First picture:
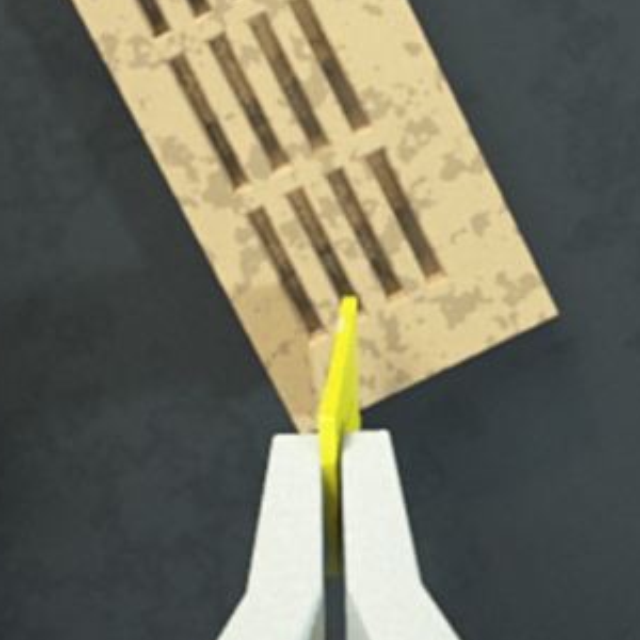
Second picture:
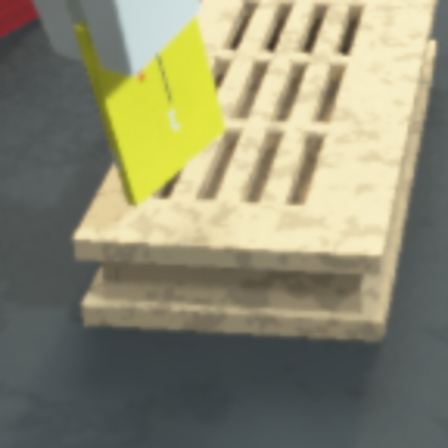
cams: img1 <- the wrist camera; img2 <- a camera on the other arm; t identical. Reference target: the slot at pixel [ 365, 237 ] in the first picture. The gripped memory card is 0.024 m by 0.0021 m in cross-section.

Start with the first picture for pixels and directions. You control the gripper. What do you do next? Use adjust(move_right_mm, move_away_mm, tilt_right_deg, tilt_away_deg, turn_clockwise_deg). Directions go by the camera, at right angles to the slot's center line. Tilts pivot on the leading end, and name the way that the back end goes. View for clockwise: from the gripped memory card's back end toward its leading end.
adjust(3.6, -18.6, 7, -7, -25)
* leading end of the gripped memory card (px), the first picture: (351, 363)
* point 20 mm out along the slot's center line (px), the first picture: (369, 279)
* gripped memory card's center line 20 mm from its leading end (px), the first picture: (338, 440)
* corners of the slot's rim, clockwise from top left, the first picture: (324, 177), (341, 169), (405, 297), (388, 305)
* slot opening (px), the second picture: (261, 164)
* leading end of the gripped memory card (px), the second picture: (178, 167)
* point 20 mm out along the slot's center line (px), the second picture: (256, 60)
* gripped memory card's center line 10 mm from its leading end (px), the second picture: (163, 114)
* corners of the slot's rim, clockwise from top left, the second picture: (265, 130), (283, 131), (257, 201), (238, 200)
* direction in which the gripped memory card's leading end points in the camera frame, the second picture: [0.15, 0.83, 0.54]
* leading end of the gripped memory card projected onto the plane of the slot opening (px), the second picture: (182, 207)
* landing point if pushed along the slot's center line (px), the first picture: (350, 343)
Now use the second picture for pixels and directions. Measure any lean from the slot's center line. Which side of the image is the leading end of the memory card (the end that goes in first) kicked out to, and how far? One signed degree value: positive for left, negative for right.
-9°
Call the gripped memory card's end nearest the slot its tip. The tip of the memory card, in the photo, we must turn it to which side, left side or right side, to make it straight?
left
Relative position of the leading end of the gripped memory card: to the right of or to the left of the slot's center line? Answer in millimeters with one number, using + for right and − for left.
-13.9
